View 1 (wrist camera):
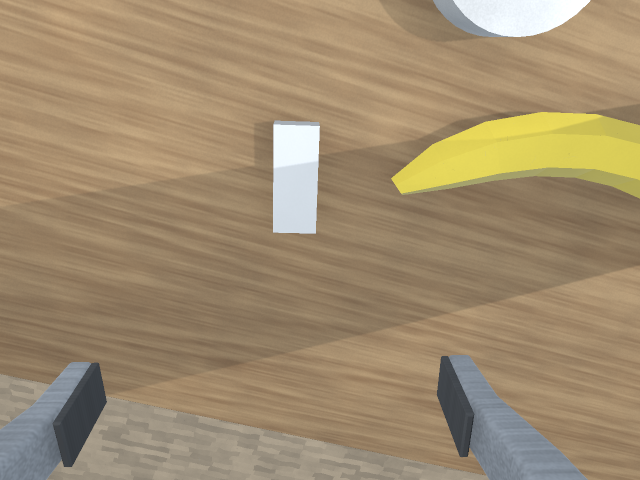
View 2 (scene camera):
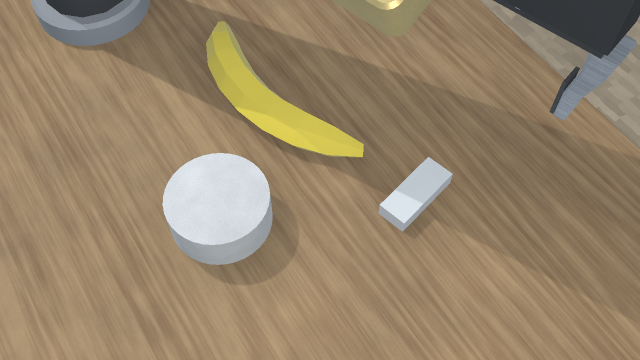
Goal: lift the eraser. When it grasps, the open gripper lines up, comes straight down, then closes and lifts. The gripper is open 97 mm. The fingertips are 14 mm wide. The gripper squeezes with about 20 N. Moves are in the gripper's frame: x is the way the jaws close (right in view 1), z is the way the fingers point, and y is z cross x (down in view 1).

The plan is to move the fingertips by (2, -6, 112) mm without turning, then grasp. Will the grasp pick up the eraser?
Yes

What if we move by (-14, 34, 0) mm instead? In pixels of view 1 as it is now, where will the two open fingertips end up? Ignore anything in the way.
(75, 471) and (384, 463)

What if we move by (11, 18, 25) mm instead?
(169, 376) and (445, 371)

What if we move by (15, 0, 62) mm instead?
(198, 282) and (436, 278)
